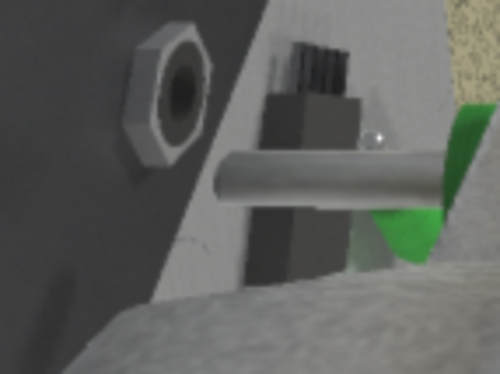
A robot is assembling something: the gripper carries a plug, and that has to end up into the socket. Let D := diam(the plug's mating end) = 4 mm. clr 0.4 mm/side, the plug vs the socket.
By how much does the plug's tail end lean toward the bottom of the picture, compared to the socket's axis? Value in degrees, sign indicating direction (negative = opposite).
0
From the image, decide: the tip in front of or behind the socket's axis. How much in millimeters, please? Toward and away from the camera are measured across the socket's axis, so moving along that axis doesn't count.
6.5 mm in front
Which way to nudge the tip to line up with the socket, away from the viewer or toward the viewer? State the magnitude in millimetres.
6.5 mm away
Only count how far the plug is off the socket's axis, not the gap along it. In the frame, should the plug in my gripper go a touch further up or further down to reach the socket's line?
up
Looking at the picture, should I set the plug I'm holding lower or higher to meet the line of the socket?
higher
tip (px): (221, 178)
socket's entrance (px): (182, 93)
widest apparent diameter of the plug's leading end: 40 px
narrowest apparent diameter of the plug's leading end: 15 px
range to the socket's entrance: 12.4 cm
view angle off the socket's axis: 66°
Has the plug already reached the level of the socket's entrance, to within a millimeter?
no
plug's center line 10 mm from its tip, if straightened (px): (355, 178)
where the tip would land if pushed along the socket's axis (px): (132, 178)
